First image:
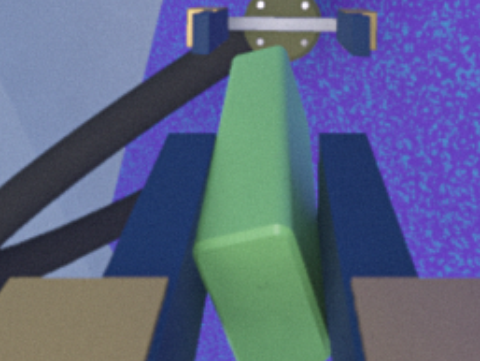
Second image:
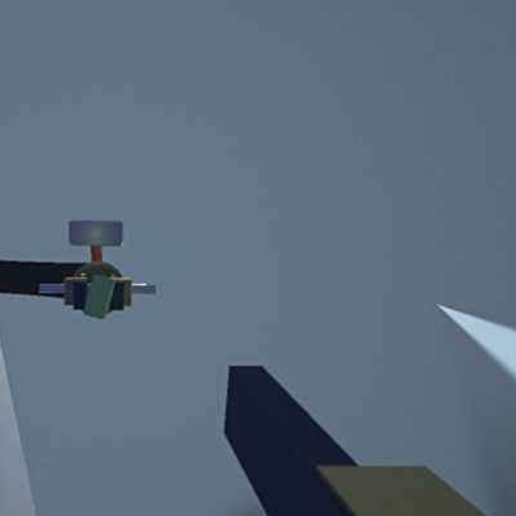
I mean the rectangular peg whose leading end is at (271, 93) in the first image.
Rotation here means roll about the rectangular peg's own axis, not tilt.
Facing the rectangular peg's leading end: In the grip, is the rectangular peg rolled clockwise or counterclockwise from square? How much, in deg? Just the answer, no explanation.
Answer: clockwise, 15.5°
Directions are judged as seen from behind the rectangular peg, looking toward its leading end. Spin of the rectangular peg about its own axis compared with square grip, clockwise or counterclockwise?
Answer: counterclockwise
